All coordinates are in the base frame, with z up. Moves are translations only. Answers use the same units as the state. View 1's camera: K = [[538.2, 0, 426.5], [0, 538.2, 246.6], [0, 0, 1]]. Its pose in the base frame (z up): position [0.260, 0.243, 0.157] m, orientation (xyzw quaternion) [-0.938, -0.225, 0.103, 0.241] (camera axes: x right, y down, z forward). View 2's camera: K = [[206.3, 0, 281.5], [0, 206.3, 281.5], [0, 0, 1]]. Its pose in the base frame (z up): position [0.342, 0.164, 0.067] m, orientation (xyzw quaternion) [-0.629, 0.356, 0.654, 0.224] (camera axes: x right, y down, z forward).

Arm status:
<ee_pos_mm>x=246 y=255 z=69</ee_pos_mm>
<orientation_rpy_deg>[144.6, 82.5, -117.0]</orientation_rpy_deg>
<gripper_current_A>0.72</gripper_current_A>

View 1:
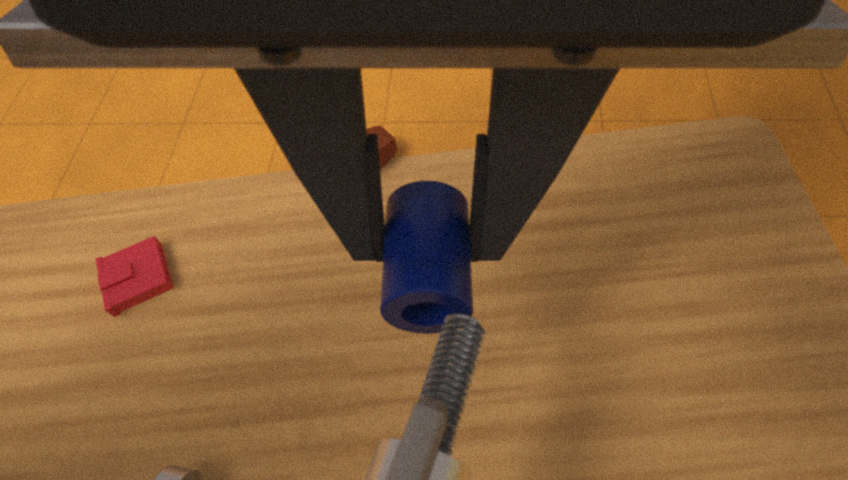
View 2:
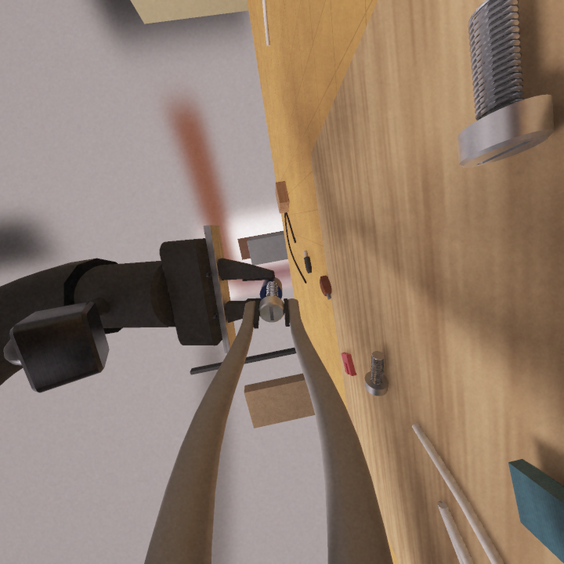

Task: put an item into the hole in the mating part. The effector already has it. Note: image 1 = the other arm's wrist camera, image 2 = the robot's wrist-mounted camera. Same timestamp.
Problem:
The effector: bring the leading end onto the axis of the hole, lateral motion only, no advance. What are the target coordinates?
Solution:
x=240 y=252 z=71

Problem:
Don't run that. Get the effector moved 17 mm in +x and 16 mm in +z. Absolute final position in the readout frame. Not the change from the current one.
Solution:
x=263 y=255 z=85
